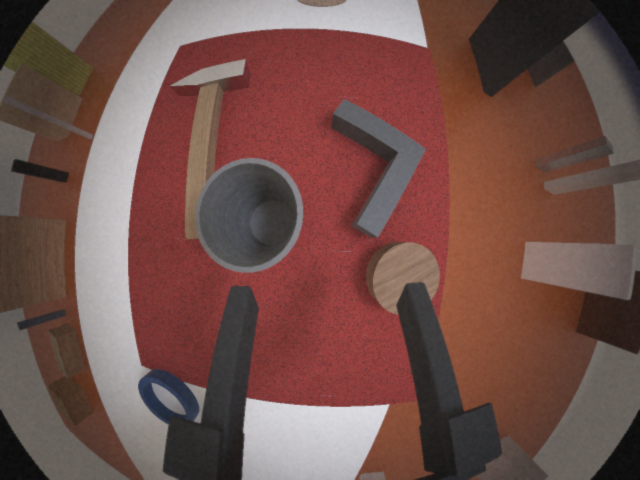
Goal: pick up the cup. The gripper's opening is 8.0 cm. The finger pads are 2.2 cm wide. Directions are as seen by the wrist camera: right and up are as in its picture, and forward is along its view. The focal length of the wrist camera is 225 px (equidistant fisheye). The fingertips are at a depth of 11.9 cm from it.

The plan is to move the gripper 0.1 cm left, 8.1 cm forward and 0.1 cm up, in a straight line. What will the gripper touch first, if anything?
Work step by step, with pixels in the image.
Path of the gripper's tip: (328, 296) to (324, 273)
Height above the table: 10.4 cm to 2.3 cm
After 6.9 cm, a finger hits the cylinder at (372, 280).
Answer: The cylinder

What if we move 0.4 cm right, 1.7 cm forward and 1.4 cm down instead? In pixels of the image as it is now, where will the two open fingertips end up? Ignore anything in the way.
(270, 310) and (394, 307)

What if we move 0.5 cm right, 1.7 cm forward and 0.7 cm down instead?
(271, 300) and (397, 296)

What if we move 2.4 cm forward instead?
(266, 286) and (387, 284)
